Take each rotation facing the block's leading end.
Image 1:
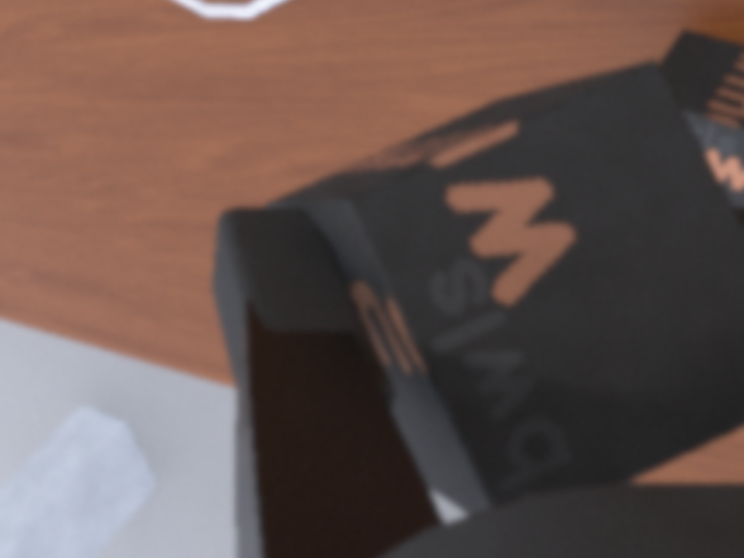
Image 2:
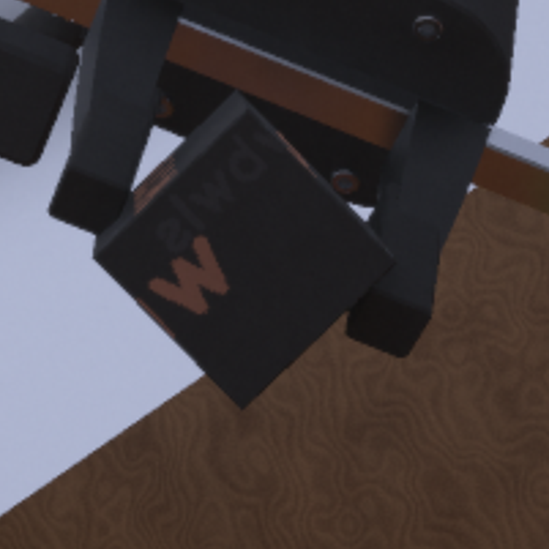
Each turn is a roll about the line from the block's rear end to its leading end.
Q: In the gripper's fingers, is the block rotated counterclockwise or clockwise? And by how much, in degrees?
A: clockwise, 24°
